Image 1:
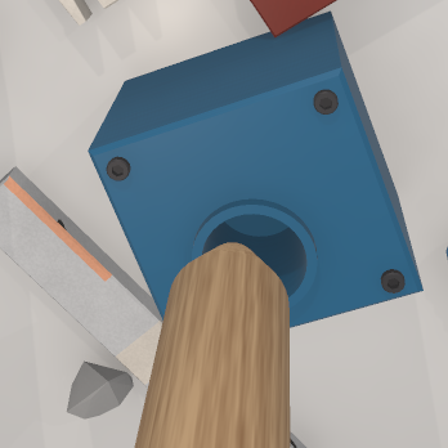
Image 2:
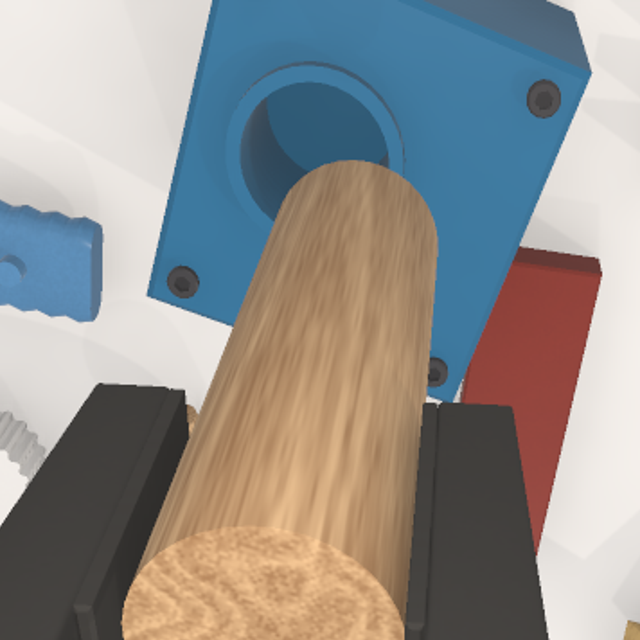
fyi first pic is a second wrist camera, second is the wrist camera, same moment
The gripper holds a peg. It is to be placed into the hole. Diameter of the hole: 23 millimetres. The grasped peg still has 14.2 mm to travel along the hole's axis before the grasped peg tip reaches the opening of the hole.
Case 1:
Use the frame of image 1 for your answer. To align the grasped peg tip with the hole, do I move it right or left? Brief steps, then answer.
Tip at [232, 264], hole at [254, 261]
Gap along the axis ≈ 14.2 mm
Pushed straight in, it lands at [237, 227]
Its miss has a component of 19.9 px left
Scale that way ≈ 4.61 px/mm
Offset = 19.9 / 4.61 = 4.3 mm
So: right
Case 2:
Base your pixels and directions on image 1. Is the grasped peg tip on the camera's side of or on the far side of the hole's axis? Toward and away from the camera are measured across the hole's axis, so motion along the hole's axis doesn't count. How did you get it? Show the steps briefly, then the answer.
Image 1: tip at [232, 264], hole at [254, 261]
Image 2: tip at [363, 211], hole at [314, 162]
Let g be the gap along the axis, d the offset away from image 1's camera, and s the offset to the right in image 1
s ≈ -4.3 mm
In image 1 it looks 0.9 mm out along the axis: 0.53 g + 0.84 d + 0.02 s = 0.9
In image 2 it looks 8.9 mm across the axis (right is positive): -0.93 d - 0.37 s = 8.9
Solving: g = 14.3 mm, d = -7.9 mm
So: camera's side
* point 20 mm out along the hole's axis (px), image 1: [250, 319]
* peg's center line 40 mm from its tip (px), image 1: [216, 411]
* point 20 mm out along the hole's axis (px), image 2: [298, 206]
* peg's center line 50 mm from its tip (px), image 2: [329, 363]
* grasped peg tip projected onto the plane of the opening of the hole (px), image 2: [370, 180]
